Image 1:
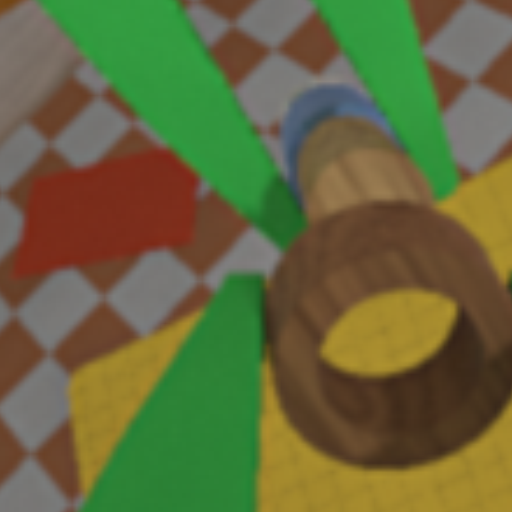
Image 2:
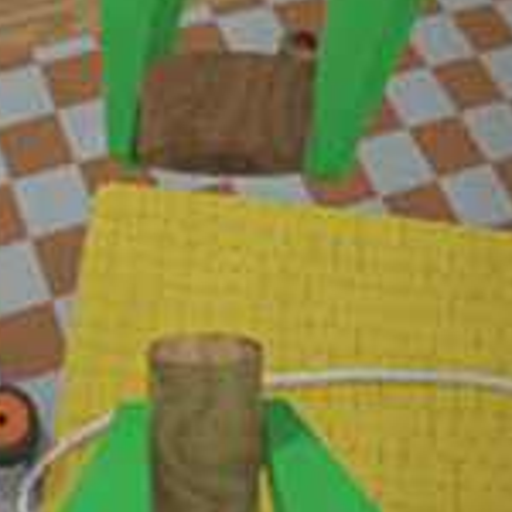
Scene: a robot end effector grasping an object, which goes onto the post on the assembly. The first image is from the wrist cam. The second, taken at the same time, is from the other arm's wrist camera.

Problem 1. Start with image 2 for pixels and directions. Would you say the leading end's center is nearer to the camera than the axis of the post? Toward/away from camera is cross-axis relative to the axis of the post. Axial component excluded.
No

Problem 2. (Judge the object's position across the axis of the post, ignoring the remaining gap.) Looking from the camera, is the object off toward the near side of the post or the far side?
Far side

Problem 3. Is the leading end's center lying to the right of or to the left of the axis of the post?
Right

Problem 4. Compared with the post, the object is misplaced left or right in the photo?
Right

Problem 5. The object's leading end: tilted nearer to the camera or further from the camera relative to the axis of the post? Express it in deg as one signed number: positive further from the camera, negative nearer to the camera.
-14

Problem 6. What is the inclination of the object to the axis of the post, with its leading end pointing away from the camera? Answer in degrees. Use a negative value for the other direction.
-14

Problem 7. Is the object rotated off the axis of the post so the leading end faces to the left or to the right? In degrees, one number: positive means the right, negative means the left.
-2

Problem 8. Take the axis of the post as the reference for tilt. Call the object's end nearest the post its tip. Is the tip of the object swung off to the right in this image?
No.
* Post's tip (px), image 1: (371, 212)
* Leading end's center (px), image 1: (381, 307)
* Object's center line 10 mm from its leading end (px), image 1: (396, 351)
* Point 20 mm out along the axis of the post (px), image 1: (386, 242)
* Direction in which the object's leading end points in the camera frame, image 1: [-0.13, -0.31, 0.94]
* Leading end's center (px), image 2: (230, 163)
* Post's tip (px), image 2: (204, 347)
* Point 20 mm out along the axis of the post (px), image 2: (203, 210)
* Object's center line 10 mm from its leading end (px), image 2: (231, 96)
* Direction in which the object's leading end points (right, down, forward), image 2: [-0.03, 1.00, -0.05]
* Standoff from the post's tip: 0.026 m
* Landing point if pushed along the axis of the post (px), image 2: (231, 338)
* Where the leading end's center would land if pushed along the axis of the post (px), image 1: (362, 259)

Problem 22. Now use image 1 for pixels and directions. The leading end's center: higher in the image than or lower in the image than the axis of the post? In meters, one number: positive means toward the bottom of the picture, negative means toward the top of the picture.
+0.006

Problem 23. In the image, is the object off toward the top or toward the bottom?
Bottom
